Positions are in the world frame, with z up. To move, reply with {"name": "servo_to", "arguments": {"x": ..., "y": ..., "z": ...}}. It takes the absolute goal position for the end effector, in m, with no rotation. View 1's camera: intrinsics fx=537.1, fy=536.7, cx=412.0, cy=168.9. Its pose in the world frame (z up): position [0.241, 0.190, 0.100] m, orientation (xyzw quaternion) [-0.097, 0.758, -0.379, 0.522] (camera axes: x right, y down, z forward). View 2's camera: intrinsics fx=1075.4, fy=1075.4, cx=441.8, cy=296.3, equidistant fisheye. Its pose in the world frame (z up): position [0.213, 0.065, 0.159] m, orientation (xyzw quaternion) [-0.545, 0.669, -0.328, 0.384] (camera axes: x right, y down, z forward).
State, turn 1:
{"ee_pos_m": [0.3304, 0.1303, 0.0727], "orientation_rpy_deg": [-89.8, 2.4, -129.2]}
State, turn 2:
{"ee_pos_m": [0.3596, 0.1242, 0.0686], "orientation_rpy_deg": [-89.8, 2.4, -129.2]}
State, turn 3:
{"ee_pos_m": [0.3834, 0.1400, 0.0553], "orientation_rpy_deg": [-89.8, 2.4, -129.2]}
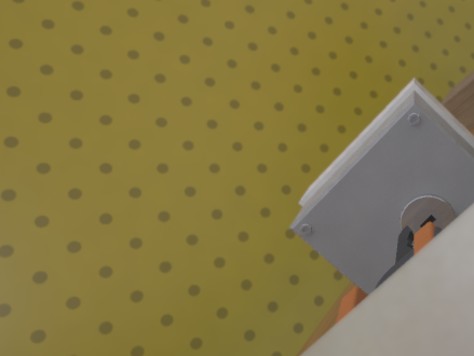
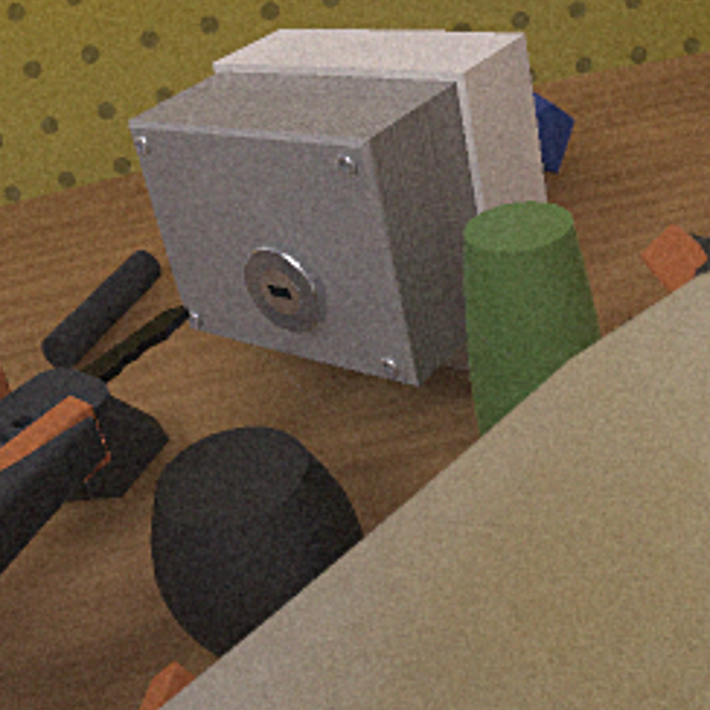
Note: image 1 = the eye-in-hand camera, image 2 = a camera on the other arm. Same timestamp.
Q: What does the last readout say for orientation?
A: [-89.8, 2.4, -129.2]
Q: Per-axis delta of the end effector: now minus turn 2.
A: [0.0238, 0.0158, -0.0133]
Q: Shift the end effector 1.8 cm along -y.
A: {"name": "servo_to", "arguments": {"x": 0.3834, "y": 0.1220, "z": 0.0553}}
